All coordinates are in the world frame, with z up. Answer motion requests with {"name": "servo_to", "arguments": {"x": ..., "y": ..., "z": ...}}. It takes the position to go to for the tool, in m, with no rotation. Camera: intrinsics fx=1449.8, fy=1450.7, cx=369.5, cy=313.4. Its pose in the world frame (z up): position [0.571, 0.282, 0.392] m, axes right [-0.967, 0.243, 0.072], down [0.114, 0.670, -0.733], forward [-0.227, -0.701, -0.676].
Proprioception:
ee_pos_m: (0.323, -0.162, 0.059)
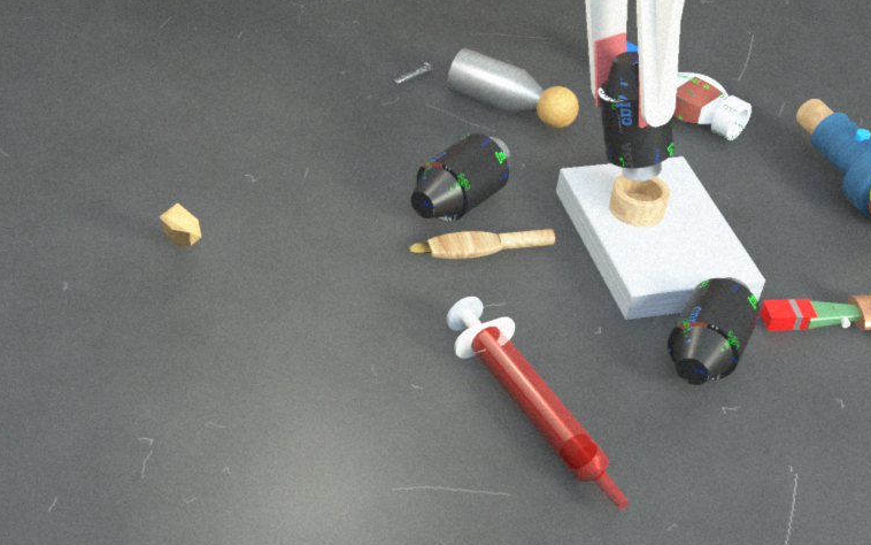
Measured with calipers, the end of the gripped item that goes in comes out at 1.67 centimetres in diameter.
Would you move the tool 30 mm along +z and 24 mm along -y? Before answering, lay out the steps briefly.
Now at (0.323, -0.162, 0.059)
Move by (0.000, -0.024, 0.030)
x: 0.323 + 0.000 = 0.323
y: -0.162 - 0.024 = -0.186
z: 0.059 + 0.030 = 0.089
Final answer: {"name": "servo_to", "arguments": {"x": 0.323, "y": -0.186, "z": 0.089}}
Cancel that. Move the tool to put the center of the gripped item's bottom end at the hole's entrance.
{"name": "servo_to", "arguments": {"x": 0.322, "y": -0.160, "z": 0.052}}
